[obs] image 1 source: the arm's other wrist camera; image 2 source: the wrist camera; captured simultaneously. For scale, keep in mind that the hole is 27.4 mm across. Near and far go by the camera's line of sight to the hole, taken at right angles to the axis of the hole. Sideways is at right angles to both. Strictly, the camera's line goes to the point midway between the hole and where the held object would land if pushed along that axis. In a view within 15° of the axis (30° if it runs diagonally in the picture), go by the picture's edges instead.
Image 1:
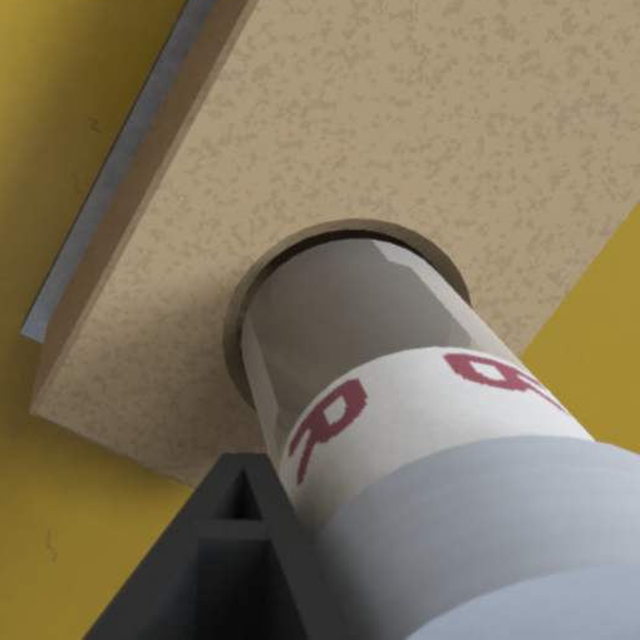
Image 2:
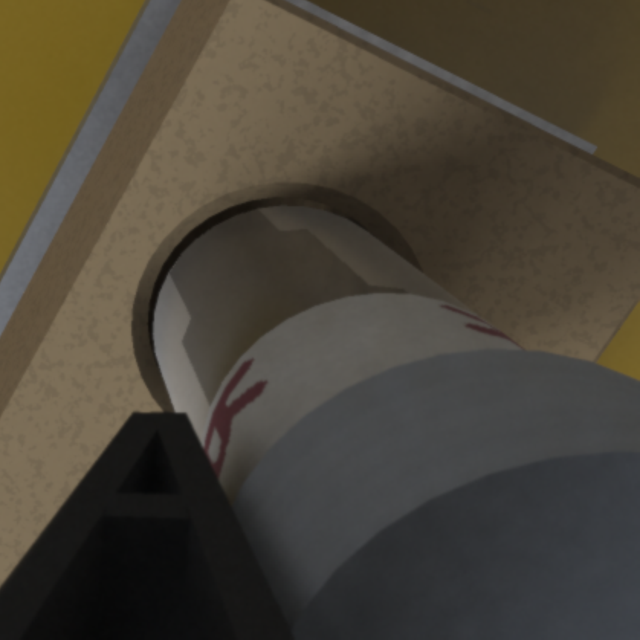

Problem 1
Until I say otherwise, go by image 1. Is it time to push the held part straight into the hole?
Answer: Yes. It's lined up and straight, so slide it straight in.
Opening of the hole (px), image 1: (345, 335)
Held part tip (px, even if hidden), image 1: (346, 335)
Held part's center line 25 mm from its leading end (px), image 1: (399, 431)
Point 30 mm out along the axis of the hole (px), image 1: (411, 455)
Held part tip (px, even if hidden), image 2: (278, 325)
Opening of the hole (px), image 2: (278, 325)
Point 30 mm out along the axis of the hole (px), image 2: (362, 438)
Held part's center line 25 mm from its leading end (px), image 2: (344, 415)
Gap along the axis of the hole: 0.2 mm
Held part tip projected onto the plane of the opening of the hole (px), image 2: (278, 325)
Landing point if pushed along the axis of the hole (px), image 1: (345, 335)
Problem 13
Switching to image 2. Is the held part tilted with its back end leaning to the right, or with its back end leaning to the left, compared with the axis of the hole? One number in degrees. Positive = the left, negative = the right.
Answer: 0
